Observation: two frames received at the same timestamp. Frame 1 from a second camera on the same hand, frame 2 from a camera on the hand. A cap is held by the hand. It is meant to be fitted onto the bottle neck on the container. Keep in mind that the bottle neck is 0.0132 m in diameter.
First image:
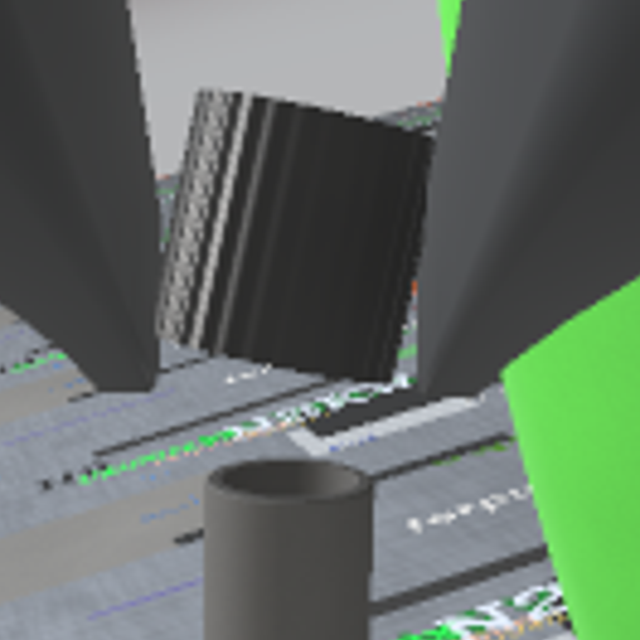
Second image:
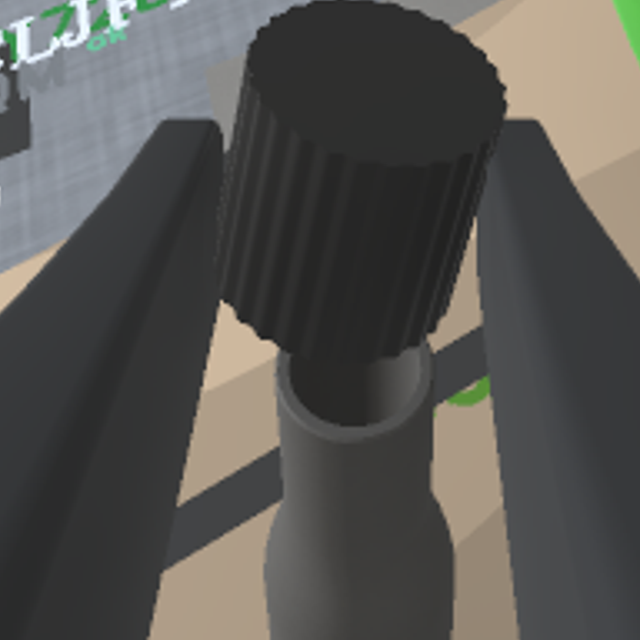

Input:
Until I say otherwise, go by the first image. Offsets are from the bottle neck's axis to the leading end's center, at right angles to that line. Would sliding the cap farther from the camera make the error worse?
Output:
Yes
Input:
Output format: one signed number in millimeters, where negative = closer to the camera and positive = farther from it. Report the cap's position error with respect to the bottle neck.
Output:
3
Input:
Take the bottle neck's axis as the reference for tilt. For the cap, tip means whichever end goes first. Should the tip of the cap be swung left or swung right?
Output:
It should be swung right.
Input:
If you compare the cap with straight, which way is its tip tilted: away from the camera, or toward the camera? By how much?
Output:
Toward the camera, 8 degrees
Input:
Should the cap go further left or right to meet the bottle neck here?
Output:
right
